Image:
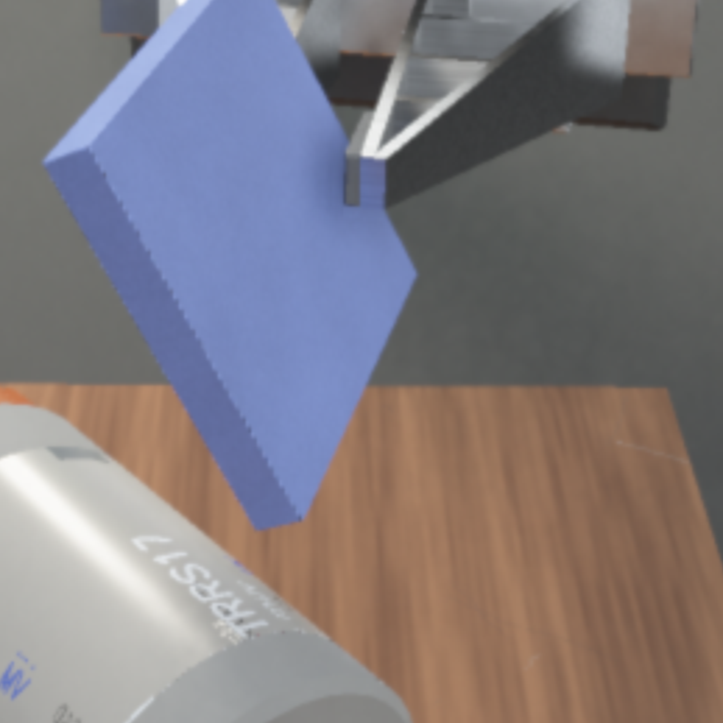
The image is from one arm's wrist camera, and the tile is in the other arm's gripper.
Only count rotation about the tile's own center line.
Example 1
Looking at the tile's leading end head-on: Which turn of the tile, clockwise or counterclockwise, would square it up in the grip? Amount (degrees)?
Clockwise, 27°
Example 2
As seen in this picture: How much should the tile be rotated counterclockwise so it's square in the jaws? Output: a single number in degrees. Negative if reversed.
-27
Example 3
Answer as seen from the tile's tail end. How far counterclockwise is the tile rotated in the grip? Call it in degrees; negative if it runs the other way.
-27
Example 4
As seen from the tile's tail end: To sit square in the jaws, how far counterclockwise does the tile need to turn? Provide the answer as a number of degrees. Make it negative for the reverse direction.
+27
